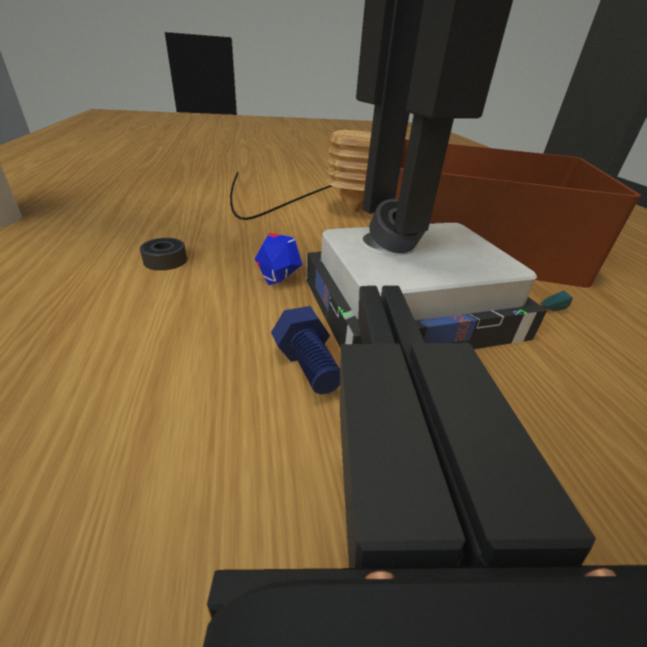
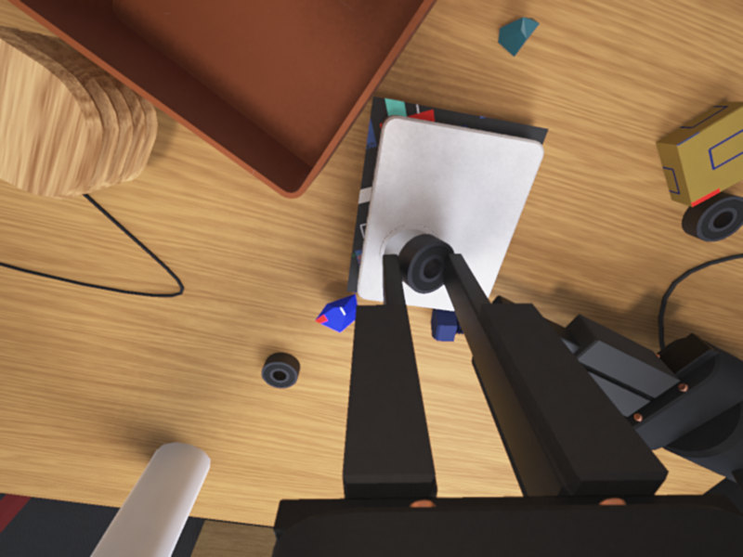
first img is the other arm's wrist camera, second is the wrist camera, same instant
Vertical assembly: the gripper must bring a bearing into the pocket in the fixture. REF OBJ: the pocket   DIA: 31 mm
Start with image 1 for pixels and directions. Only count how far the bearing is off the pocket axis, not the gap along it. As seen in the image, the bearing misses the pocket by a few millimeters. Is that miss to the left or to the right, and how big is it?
To the right, 2.6 mm
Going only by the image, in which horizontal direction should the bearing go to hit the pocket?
Leftward
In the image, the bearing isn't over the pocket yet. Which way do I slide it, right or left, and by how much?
Left, 2.6 mm
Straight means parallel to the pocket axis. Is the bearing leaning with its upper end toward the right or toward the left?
Its upper end is leaning toward the right.
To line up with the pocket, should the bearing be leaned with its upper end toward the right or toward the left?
Its upper end should be leaned toward the left.
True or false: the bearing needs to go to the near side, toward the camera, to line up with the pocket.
False
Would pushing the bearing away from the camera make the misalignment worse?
No
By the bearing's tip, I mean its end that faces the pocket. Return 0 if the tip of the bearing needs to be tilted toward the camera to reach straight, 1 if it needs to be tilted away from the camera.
0
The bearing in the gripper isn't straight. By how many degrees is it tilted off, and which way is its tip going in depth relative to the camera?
22°, tip away from the camera
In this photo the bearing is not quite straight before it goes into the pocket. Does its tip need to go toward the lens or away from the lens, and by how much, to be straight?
Toward the lens, 22°
